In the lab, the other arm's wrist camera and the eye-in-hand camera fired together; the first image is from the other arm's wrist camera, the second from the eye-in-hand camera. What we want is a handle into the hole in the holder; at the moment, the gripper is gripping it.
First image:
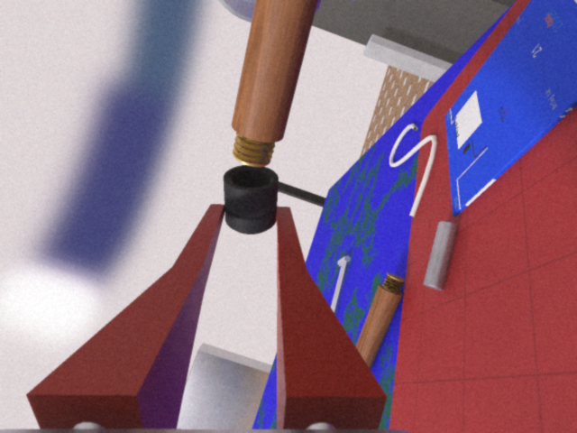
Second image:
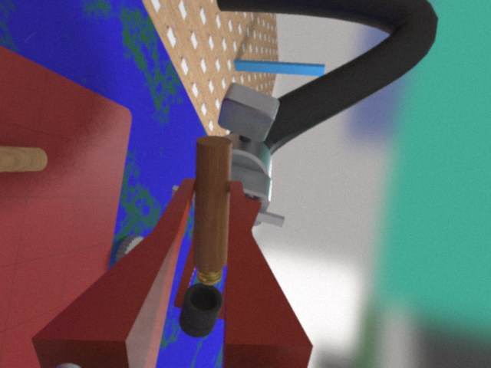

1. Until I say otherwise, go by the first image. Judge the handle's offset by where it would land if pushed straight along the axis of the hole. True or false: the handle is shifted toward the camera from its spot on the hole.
True
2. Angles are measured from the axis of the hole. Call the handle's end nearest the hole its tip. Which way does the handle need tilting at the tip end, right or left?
Right
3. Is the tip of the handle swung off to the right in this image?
No.
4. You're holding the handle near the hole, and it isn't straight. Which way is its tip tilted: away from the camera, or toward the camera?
away
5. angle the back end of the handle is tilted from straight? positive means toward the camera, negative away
+3°
